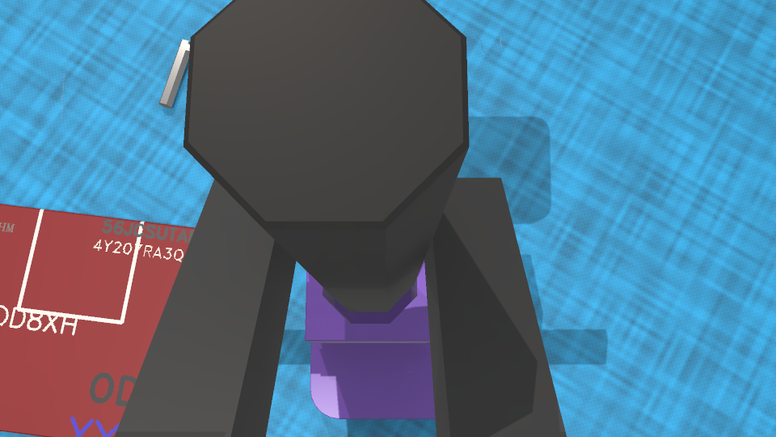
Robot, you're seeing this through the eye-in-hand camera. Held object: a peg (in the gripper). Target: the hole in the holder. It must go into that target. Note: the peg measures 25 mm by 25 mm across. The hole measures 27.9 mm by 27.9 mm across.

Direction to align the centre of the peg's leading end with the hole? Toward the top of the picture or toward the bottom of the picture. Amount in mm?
down, 1.0 mm

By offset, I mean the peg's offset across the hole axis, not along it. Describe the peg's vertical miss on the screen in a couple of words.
Too far up

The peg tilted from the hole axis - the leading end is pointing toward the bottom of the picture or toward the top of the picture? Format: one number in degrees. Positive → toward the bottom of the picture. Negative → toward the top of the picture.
0
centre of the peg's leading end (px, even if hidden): [368, 265]
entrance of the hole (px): [370, 276]
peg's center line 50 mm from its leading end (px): [360, 233]

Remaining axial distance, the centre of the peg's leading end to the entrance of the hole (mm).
Can't tell exactly from nearly end-on: about 0 to 19 mm. A look from the side would help.
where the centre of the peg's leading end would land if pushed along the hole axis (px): [369, 272]
